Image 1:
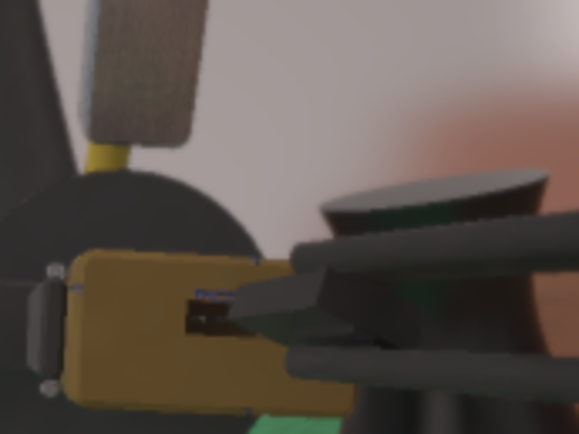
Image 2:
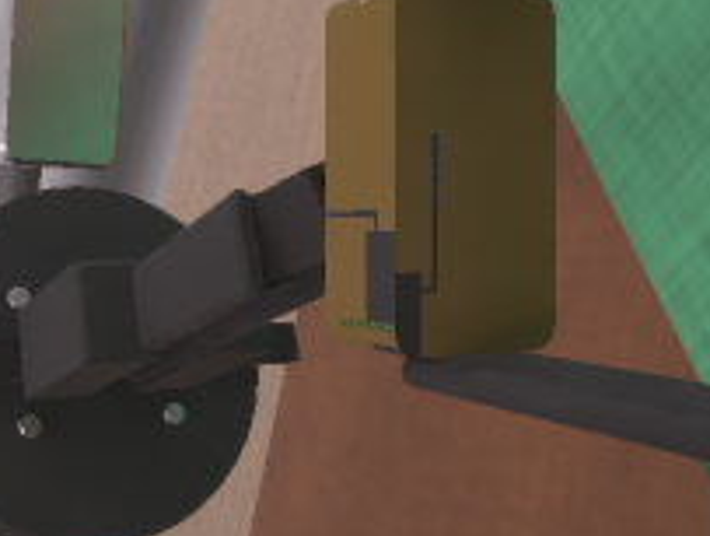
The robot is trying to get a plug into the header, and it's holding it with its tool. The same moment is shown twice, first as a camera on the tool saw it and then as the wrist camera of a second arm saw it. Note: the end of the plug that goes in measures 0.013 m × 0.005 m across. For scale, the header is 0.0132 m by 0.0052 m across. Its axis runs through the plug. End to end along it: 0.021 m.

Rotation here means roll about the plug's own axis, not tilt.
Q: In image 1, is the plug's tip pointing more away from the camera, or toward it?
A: Away
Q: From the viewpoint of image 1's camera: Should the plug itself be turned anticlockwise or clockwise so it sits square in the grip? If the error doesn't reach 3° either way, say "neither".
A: Anticlockwise
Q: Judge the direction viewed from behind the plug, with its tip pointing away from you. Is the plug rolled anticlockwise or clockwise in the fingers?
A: Clockwise
